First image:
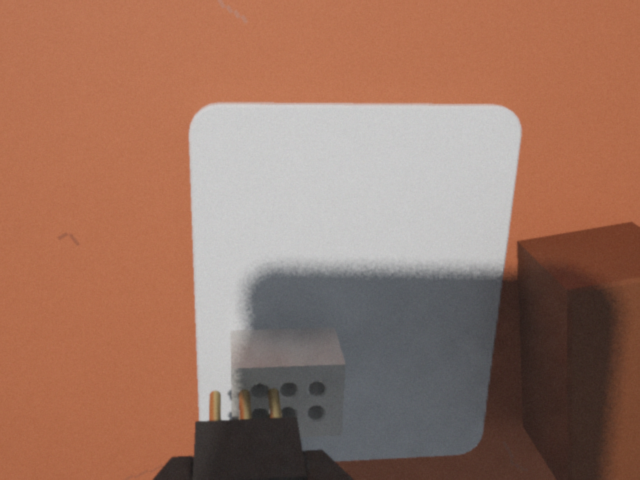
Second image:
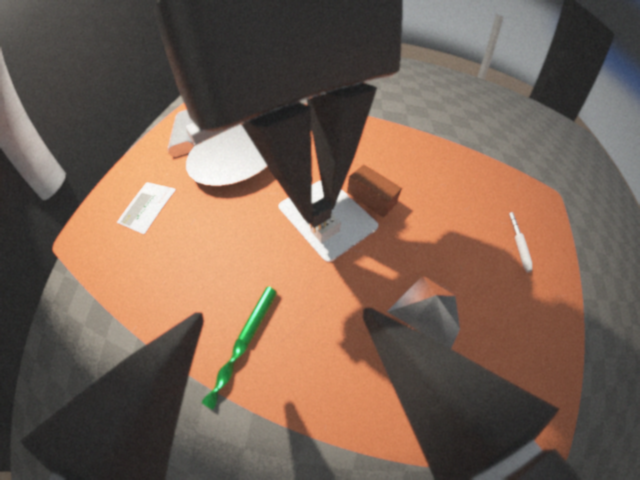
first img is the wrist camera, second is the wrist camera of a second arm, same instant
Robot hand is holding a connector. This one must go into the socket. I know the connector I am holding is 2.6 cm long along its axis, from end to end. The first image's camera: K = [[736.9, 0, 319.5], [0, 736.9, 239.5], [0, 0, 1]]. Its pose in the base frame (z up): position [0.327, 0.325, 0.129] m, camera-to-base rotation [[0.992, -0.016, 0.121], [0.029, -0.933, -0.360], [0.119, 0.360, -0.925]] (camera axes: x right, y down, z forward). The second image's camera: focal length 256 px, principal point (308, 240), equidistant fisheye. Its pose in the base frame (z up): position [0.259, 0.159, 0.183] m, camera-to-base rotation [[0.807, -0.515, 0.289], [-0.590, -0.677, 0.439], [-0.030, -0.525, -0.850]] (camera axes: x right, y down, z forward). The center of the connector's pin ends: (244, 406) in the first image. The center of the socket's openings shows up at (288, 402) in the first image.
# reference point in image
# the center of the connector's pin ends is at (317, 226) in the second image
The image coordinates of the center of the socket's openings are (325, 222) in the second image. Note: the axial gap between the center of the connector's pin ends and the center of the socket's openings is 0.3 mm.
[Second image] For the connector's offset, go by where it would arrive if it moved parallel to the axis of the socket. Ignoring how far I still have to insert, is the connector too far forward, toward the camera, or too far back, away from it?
It's too far forward.

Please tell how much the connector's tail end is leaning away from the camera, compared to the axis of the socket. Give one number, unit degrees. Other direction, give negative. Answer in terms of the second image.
-1
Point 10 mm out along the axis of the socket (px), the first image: (292, 436)
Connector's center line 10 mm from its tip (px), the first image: (246, 442)
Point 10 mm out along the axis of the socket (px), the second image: (325, 214)
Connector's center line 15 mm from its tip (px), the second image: (318, 215)
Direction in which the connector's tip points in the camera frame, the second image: [0.00, 0.51, 0.86]
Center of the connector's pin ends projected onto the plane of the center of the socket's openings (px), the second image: (317, 226)
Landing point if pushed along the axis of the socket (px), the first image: (244, 405)

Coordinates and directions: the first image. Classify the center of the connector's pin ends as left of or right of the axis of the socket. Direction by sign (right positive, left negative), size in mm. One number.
-7.8

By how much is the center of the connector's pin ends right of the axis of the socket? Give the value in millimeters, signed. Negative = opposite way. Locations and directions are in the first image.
-7.8
